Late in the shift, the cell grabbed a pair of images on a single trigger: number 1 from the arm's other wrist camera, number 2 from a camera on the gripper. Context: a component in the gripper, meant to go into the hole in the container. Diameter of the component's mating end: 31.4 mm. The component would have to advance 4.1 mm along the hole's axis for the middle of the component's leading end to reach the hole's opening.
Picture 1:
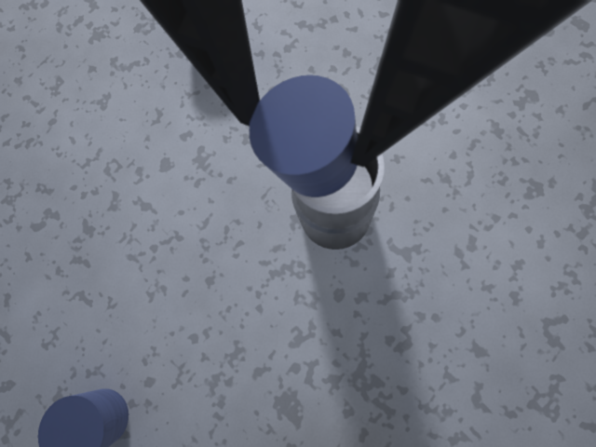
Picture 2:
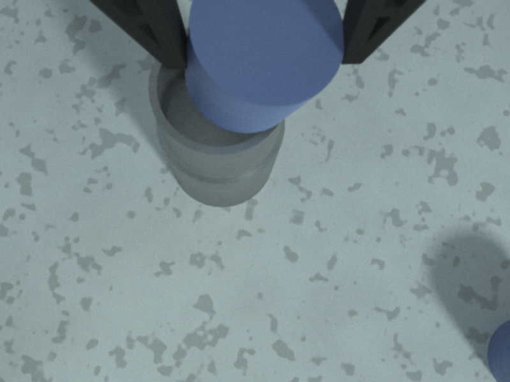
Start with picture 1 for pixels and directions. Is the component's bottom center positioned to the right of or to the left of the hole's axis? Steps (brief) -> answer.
Bottom at (318, 159), hole at (335, 166)
Gap along the axis ≈ 4.1 mm
Pushed straight in, it lands at (319, 163)
Its miss has a component of 15.8 px to the left
Scale that way ≈ 2.67 px/mm
Offset = 15.8 / 2.67 = 5.9 mm
=> left
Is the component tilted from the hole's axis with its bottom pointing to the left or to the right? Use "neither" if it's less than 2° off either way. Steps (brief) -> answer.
Bottom at (318, 159)
20 mm back along its center line: (305, 133)
If it were straight, that would be at (315, 136)
The difference has a component of 10.4 px to the left
At about 3.16 px/mm, that's 10.4 / 3.16 = 3.3 mm
Its top leans asin(3.3 / 20) = 9° that way, so its bottom points to the right
=> right
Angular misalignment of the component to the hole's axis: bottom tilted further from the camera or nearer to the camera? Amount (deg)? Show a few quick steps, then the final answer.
Bottom at (318, 159)
20 mm back along its center line: (305, 133)
If it were straight, that would be at (315, 136)
The difference has a component of 4.0 px further from the camera
At about 2.94 px/mm, that's 4.0 / 2.94 = 1.4 mm
Its top leans asin(1.4 / 20) = 4° that way, so its bottom points nearer to the camera
=> nearer, 4°
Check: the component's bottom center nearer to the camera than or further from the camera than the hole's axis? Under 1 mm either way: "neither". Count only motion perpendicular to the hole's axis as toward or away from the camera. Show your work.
Picture 1: bottom at (318, 159), hole at (335, 166)
Picture 2: bottom at (243, 77), hole at (219, 86)
Let g be the gap along the axis, d the offset away from picture 1's camera, and s the offset to the right in picture 1
s ≈ -5.9 mm
In picture 1 it looks 2.7 mm out along the axis: 0.35 g + 0.94 d + 0.05 s = 2.7
In picture 2 it looks 2.1 mm out along the axis: 0.35 g - 0.87 d - 0.36 s = 2.1
Solving: g = 4.1 mm, d = 1.7 mm
=> further
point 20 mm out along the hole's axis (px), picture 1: (334, 144)
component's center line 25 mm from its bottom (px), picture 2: (267, 32)
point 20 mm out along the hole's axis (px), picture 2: (217, 54)
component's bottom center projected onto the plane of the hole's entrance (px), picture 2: (242, 83)
